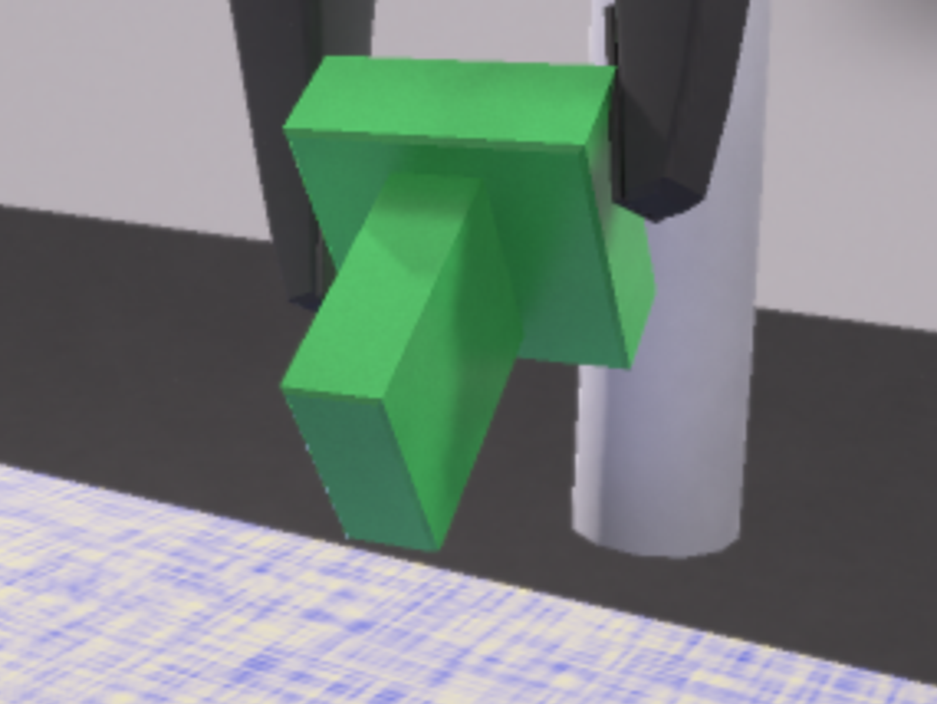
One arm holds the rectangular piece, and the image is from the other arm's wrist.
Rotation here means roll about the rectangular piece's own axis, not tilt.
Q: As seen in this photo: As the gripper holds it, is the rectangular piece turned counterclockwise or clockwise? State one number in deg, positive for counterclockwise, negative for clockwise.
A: -25.3
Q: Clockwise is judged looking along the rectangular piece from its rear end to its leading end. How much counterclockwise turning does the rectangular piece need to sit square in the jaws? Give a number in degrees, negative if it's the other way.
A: -25.3
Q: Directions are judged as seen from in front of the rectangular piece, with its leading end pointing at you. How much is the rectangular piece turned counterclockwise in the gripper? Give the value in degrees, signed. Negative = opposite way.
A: -25.3
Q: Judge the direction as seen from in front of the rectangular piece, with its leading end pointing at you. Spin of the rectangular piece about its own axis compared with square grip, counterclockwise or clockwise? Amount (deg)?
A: Clockwise, 25.3°
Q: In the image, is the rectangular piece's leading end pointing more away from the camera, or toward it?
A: Toward
